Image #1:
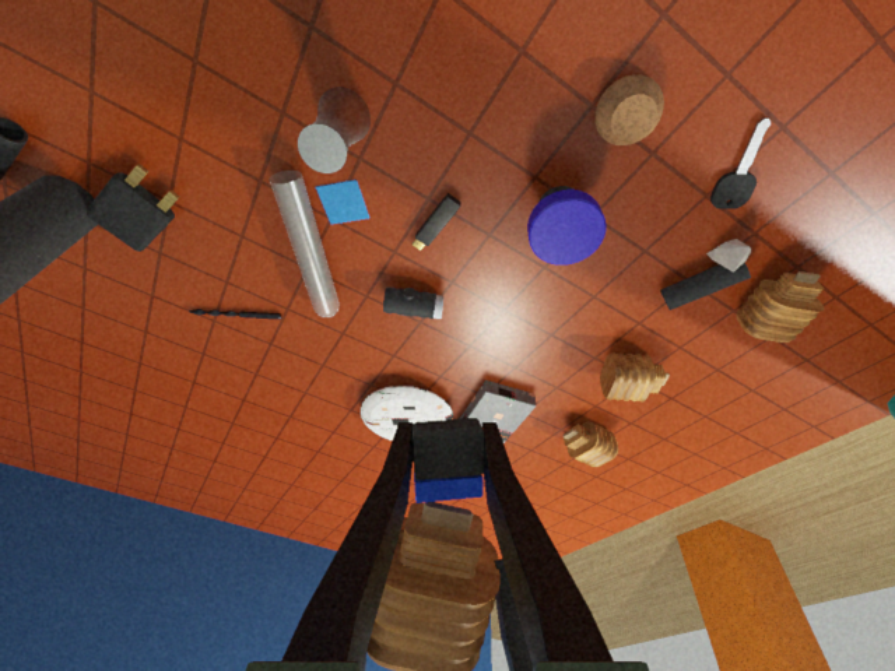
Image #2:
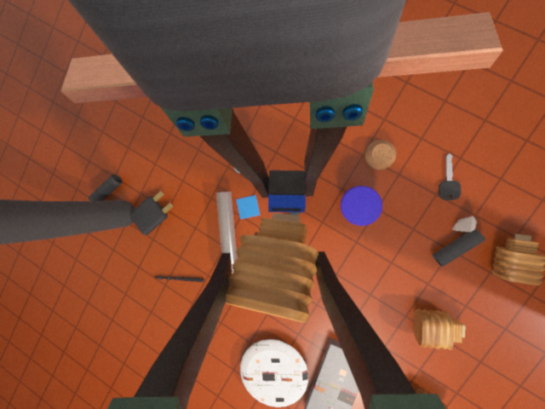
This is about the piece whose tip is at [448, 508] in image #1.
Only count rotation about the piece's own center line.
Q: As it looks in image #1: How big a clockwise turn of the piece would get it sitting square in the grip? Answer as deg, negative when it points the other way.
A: -12

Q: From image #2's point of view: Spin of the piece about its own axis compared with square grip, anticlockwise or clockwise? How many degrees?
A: 12° anticlockwise

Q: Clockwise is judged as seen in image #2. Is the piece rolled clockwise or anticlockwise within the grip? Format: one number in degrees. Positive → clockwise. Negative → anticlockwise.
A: -12

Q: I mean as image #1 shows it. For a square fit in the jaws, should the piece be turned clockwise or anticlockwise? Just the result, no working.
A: anticlockwise
